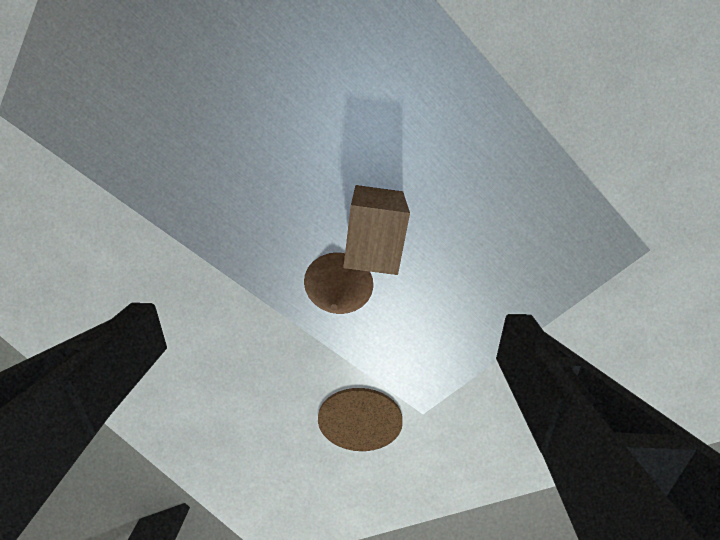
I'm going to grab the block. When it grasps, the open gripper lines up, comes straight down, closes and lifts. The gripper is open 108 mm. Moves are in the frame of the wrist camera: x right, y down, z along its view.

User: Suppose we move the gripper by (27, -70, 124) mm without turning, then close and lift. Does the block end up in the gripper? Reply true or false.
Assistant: true

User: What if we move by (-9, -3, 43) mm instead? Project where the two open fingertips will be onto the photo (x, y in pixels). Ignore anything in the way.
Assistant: (196, 304) and (438, 311)

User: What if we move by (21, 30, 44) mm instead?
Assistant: (265, 377) and (507, 386)
